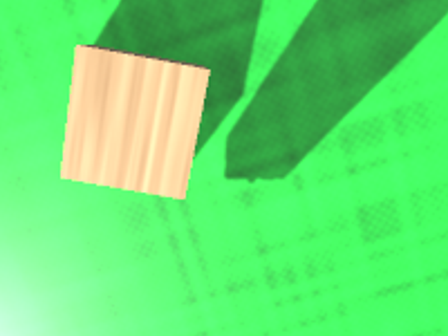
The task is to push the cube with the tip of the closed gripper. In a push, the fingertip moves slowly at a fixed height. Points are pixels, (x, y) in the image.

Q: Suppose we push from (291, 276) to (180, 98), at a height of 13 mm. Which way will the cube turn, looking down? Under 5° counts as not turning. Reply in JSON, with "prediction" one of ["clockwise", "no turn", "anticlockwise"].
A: {"prediction": "anticlockwise"}
